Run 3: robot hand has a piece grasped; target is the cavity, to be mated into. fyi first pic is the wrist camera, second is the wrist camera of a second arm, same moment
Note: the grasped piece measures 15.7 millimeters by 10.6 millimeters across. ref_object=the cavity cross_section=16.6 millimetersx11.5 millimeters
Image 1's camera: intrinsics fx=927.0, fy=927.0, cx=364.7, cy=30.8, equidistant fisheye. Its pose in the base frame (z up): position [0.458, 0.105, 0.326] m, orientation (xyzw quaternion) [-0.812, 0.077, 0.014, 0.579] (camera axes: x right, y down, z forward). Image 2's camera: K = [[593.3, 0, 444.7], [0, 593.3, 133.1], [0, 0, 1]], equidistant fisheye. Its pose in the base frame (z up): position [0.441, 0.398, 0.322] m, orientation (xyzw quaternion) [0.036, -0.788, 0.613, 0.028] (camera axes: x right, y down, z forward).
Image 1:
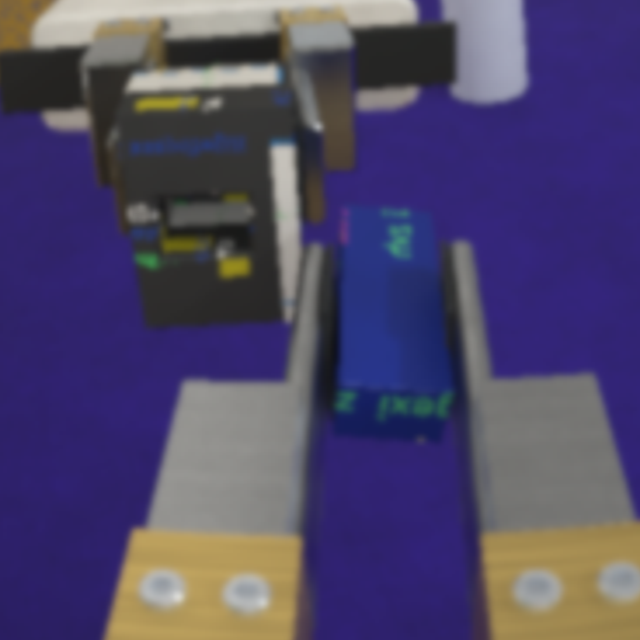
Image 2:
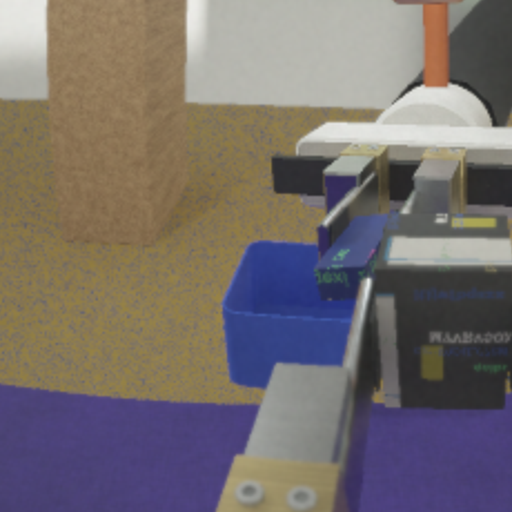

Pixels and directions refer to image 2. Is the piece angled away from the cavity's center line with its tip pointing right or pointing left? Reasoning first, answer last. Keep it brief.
Tip at (342, 283)
30 mm back along its center line: (367, 245)
If it were straight, that would be at (358, 234)
The difference has a component of 10.5 px right
At about 2.98 px/mm, that's 10.5 / 2.98 = 3.5 mm
Its tail end leans asin(3.5 / 30) = 7° that way, so its tip points left
So: left

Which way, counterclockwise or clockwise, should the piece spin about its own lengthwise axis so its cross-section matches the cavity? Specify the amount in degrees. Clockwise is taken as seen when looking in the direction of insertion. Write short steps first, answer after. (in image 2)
Across its tip, its midline runs from (317, 284) to (367, 282)
Matched to the cavity, that would run from (316, 281) to (368, 286)
So it's rolled about 8° clockwise
So: counterclockwise, 8 degrees

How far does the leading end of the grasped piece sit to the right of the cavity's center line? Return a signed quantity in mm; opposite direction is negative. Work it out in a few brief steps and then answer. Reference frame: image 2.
Tip at (342, 283), cavity at (454, 284)
Gap along the axis ≈ 2.2 mm
Pushed straight in, it lands at (340, 288)
Its miss has a component of 111.6 px left
Scale that way ≈ 3.55 px/mm
Offset = 111.6 / 3.55 = 31.4 mm
So: -31.4

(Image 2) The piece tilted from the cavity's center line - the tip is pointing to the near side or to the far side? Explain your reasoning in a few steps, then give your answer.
Tip at (342, 283)
30 mm back along its center line: (367, 245)
If it were straight, that would be at (358, 234)
The difference has a component of 8.6 px to the far side
At about 2.56 px/mm, that's 8.6 / 2.56 = 3.4 mm
Its tail end leans asin(3.4 / 30) = 7° that way, so its tip points to the near side
So: near side

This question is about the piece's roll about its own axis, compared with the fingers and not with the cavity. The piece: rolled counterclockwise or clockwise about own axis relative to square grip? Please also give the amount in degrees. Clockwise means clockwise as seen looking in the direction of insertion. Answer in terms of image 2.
clockwise, 8 degrees

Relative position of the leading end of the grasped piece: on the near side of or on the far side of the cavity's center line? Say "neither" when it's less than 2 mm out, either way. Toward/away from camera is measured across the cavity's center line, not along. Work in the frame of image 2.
far side
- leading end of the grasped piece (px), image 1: (383, 232)
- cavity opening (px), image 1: (203, 227)
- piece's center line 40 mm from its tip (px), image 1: (390, 383)
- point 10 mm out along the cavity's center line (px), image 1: (199, 252)
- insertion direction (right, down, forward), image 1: [-0.10, -0.24, 0.97]
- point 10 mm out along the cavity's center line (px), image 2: (455, 265)
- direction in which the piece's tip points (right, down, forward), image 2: [-0.12, 0.20, -0.97]
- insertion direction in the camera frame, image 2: [-0.03, 0.33, -0.94]
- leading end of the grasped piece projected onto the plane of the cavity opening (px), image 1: (382, 227)
